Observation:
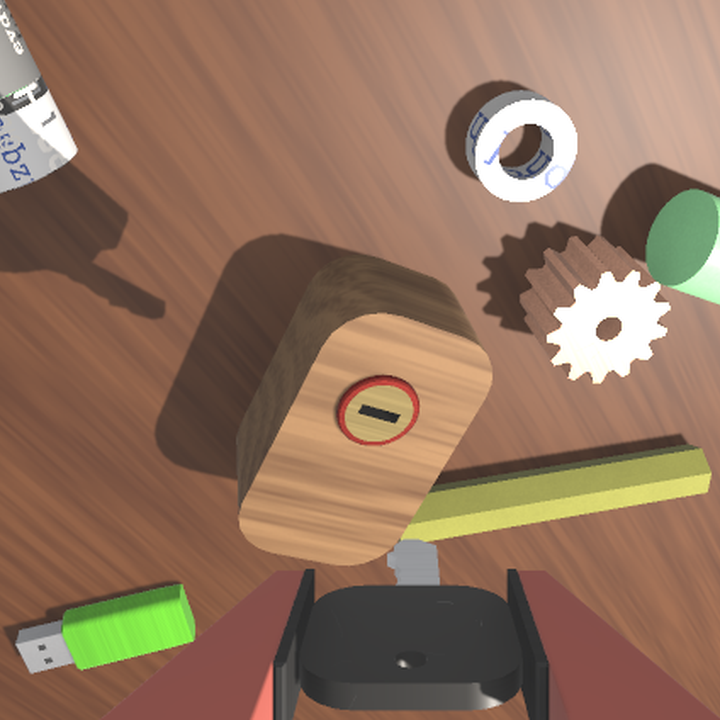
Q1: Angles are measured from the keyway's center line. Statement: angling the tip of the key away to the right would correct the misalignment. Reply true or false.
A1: false

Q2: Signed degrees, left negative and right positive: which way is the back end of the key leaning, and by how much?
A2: -5°

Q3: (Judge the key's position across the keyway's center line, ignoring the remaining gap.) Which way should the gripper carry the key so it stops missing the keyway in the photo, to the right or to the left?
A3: It should carry it to the right.

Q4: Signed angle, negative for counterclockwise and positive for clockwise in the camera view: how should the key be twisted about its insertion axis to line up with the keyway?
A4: 24°

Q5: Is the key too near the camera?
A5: No

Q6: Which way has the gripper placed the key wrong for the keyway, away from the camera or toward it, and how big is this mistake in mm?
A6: Away from the camera, 1 mm.

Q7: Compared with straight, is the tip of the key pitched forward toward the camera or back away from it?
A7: The tip is pitched back away from the camera.

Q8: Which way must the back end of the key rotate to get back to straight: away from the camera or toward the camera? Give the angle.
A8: Away from the camera, 29°

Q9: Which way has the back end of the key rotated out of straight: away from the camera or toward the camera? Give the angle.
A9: Toward the camera, 29°
